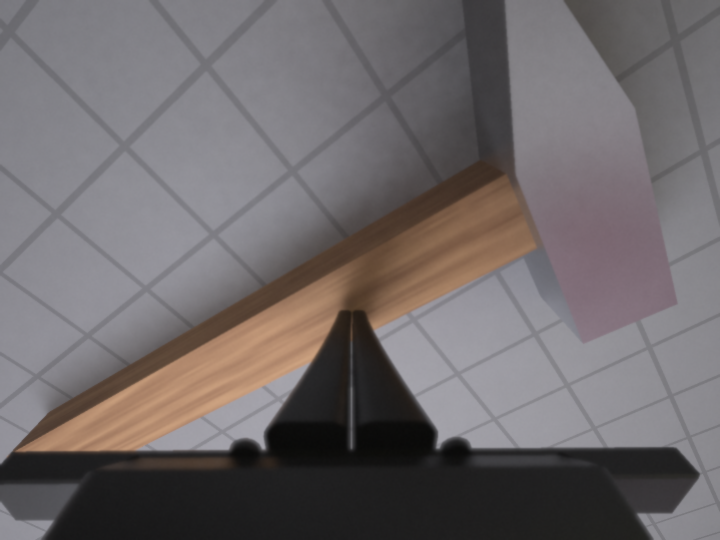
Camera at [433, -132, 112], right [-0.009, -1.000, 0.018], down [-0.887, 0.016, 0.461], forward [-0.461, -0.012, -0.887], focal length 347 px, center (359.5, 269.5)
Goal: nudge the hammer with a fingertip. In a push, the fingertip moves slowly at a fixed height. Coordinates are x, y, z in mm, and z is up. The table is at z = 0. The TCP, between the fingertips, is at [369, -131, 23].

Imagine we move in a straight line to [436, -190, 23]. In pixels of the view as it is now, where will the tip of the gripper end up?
[610, 73]

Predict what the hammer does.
It slides, and turns clockwise by about 30° (seen from above).
